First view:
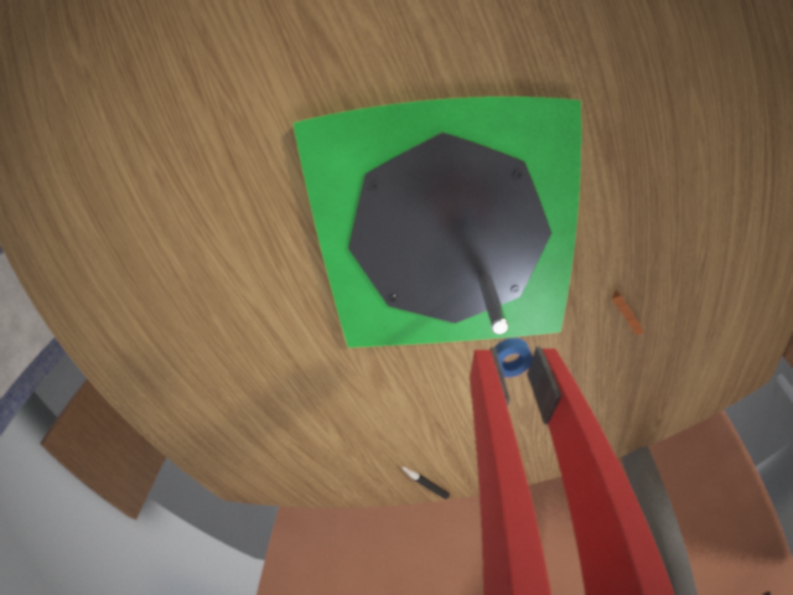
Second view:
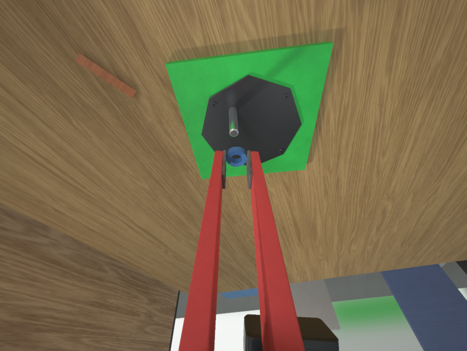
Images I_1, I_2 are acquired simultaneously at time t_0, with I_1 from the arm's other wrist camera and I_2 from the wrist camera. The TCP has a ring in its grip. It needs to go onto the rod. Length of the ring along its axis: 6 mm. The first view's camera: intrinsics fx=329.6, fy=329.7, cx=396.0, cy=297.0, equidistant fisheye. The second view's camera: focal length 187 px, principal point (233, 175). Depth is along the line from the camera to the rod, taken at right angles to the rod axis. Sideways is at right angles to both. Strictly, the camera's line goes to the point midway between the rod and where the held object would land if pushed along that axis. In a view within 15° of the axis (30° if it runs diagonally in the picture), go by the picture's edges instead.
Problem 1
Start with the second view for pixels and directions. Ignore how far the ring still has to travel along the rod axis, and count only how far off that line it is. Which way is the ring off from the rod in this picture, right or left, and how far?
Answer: Right, 1.2 mm

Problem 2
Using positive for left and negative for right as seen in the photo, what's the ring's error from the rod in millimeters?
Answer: -1.2 mm

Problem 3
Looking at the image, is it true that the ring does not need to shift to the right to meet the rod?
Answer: Yes

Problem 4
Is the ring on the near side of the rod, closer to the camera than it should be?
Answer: No
